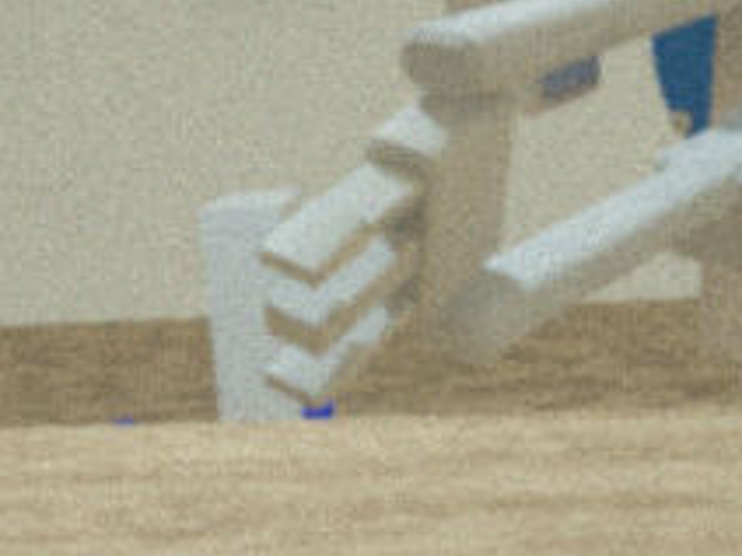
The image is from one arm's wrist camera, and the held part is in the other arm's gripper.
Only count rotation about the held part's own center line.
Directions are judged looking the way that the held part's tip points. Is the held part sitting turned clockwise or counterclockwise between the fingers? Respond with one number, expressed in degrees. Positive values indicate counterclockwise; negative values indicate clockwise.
12
